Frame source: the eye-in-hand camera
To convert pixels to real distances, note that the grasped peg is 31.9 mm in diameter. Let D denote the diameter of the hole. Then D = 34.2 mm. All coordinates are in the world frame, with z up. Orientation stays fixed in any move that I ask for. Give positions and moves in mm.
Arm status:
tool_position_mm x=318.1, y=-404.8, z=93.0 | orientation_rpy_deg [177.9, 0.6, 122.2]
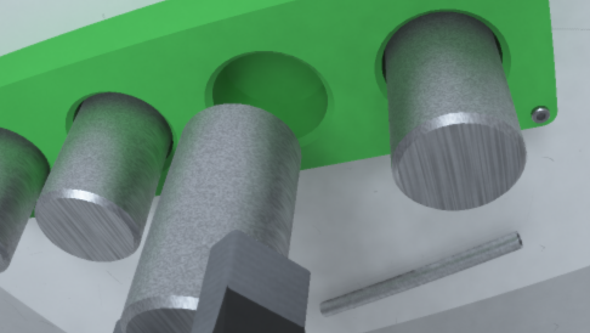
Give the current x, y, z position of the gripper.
x=318.1, y=-404.8, z=93.0
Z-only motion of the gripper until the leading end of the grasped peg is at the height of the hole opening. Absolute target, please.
x=318.1, y=-404.8, z=70.4
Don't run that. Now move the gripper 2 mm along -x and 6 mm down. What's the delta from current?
x=-2.0, y=0.0, z=-6.0
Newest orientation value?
[177.9, 0.6, 122.2]
